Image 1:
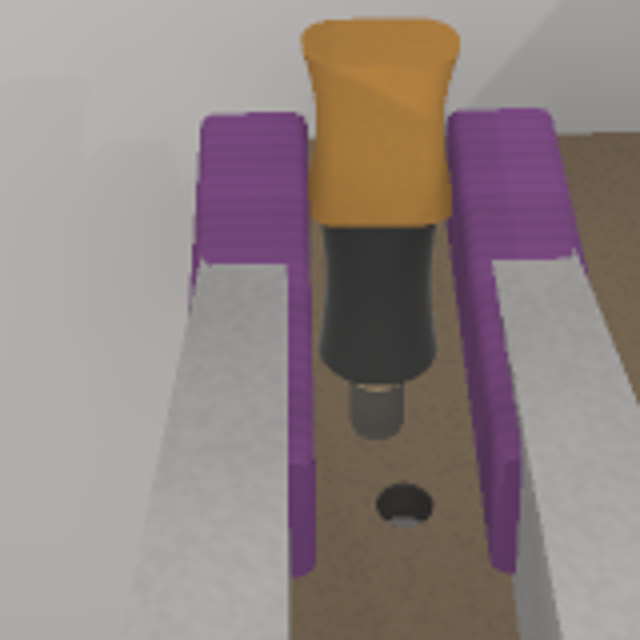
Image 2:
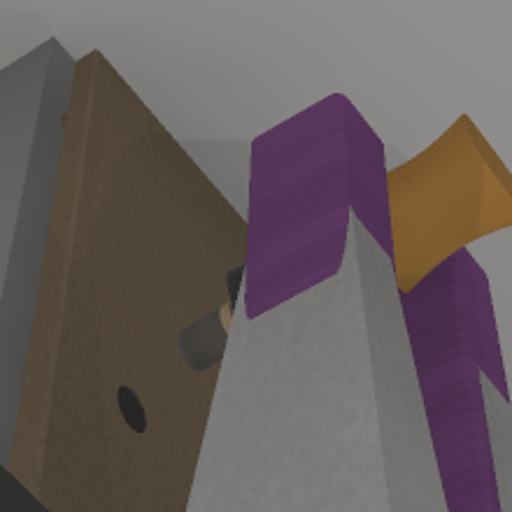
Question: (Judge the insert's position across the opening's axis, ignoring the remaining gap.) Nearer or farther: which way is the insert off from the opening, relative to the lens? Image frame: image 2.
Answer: Nearer
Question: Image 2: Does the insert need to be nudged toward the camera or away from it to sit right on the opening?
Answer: Away from it
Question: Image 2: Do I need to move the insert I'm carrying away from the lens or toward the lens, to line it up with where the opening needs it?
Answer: I need to move it away from the lens.
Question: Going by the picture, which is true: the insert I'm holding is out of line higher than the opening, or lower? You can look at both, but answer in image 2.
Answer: higher
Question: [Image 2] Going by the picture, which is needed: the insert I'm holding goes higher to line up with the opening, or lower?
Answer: lower
